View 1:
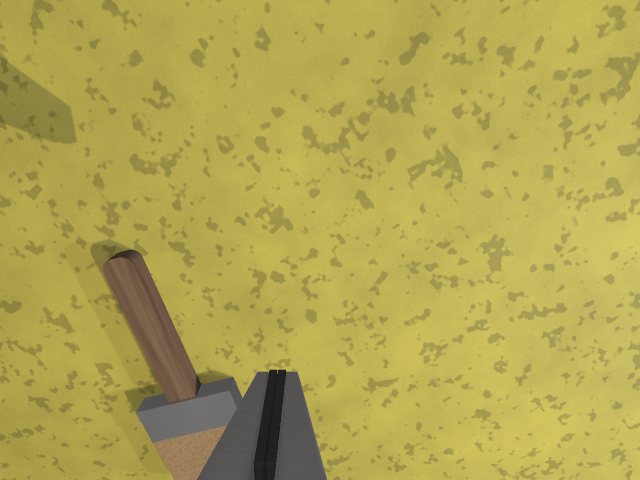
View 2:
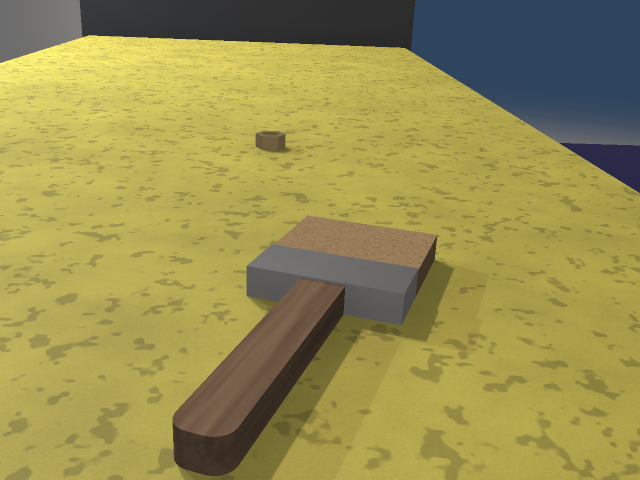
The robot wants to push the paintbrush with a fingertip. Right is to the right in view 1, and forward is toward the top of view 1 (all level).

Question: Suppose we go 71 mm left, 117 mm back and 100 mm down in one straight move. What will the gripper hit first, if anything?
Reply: Nothing
